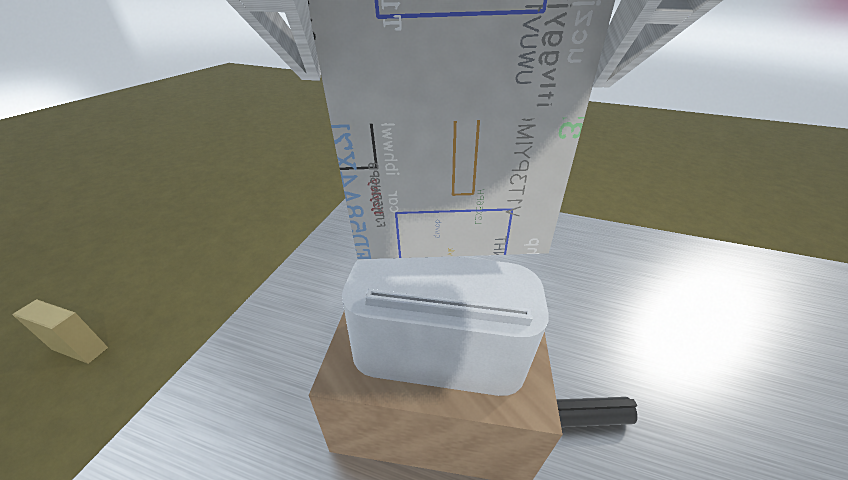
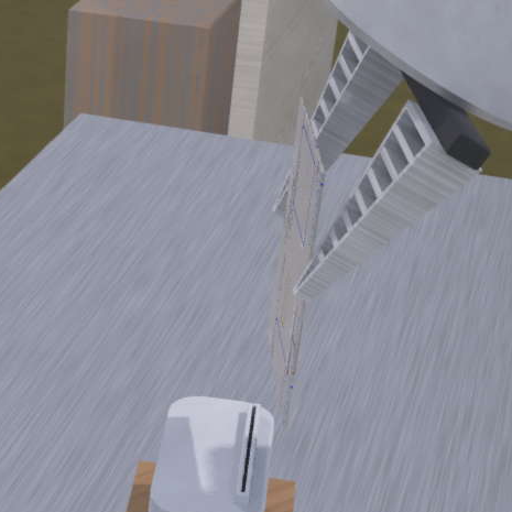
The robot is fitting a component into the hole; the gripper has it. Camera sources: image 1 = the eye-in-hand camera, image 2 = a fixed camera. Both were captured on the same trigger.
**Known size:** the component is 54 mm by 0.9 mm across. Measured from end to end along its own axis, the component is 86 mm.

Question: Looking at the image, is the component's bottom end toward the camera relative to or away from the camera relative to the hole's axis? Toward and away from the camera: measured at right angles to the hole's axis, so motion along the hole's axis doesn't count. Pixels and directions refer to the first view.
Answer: toward
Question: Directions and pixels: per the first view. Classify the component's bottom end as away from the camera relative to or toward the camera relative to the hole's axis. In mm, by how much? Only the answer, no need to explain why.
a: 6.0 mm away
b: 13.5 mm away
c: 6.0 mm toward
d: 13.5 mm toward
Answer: c
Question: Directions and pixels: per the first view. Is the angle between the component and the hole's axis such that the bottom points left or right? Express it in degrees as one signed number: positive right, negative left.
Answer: 3
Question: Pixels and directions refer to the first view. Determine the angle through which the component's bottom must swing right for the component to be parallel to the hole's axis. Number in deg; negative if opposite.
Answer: -3
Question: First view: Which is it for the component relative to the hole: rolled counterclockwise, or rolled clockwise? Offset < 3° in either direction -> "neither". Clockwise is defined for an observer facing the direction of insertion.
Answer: counterclockwise
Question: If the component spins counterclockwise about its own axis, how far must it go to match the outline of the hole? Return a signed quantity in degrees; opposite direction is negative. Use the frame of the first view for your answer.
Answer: -9
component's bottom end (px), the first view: [452, 255]
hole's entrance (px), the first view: [447, 302]
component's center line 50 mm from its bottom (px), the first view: [459, 58]
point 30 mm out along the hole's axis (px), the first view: [454, 233]
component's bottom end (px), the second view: [276, 380]
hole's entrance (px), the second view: [249, 446]
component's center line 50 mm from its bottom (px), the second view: [296, 243]
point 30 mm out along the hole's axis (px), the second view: [259, 368]
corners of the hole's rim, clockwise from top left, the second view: [252, 406], [256, 407], [245, 489], [241, 489]
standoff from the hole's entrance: 26.5 mm
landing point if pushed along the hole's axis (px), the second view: [267, 448]
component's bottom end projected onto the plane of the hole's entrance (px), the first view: [446, 316]
